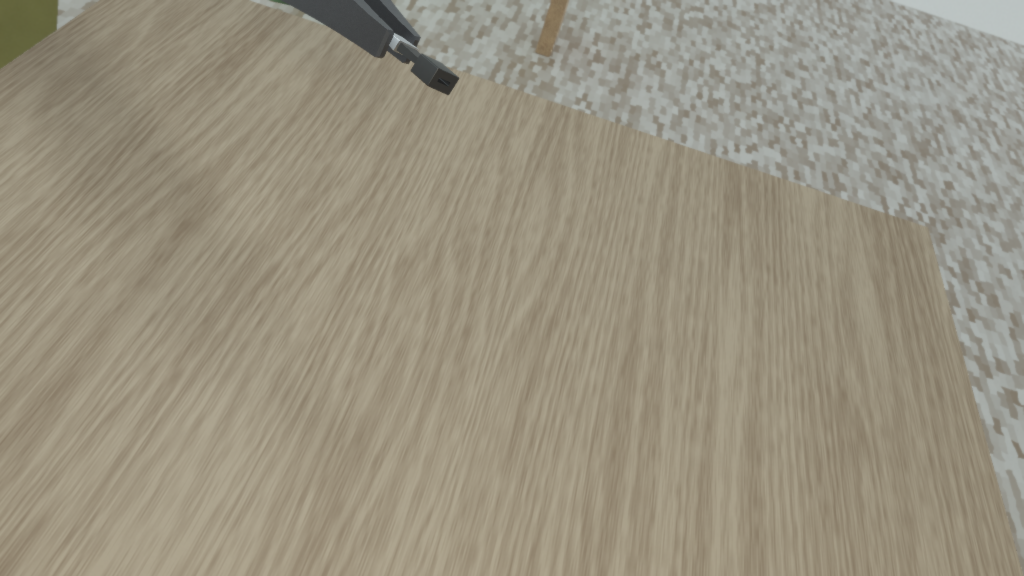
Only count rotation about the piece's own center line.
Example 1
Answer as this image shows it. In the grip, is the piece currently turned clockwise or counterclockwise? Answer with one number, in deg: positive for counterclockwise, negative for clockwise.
-10

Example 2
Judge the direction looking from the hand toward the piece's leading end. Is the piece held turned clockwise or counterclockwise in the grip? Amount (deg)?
10 deg counterclockwise

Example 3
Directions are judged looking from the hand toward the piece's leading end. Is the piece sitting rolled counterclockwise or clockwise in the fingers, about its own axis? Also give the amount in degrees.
10 deg counterclockwise
